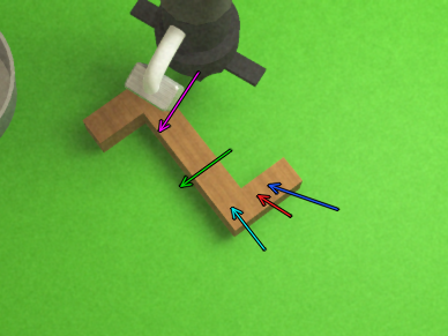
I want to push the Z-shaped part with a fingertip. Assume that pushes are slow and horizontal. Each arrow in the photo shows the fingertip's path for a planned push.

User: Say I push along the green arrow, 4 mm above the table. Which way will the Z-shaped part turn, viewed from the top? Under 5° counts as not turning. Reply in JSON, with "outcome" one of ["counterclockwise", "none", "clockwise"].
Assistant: {"outcome": "clockwise"}
